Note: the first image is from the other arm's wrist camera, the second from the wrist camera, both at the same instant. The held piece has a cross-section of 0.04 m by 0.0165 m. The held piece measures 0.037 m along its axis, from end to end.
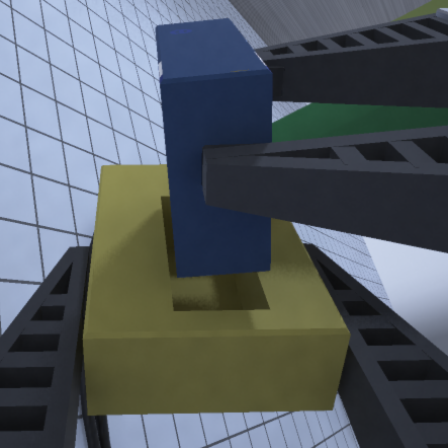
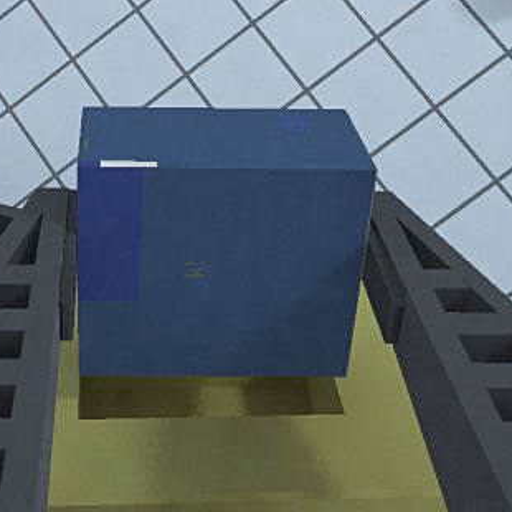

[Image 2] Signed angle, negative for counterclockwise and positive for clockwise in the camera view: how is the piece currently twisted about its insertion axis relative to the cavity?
1.8°
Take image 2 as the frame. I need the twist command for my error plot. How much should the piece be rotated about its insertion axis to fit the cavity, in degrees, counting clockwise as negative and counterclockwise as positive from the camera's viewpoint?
1.8°
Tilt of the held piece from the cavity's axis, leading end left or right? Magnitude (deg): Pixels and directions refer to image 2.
right, 1.1°
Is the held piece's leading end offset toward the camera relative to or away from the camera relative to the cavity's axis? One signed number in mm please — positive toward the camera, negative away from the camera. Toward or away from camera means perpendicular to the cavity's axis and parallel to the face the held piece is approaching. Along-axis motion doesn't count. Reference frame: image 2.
+1
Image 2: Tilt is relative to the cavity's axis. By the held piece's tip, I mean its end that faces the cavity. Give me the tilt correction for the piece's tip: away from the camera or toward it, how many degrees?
Away from the camera, 5.8°
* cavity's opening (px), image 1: (206, 243)
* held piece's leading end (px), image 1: (210, 215)
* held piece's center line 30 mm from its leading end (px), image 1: (203, 79)
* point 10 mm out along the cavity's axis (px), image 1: (208, 204)
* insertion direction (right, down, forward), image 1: [0.00, 0.90, 0.43]
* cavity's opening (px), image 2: (205, 368)
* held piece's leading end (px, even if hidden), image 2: (207, 338)
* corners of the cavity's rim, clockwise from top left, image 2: (79, 326), (317, 323), (345, 414), (77, 419)
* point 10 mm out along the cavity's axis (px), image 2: (209, 324)
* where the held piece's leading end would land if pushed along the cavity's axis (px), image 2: (204, 370)
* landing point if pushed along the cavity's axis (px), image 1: (208, 243)
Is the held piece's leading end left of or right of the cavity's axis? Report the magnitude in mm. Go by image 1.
right, 1 mm
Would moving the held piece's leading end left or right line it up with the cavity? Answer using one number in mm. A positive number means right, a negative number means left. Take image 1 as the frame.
-1
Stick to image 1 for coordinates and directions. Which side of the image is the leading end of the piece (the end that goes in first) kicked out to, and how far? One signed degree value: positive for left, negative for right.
-5.8°
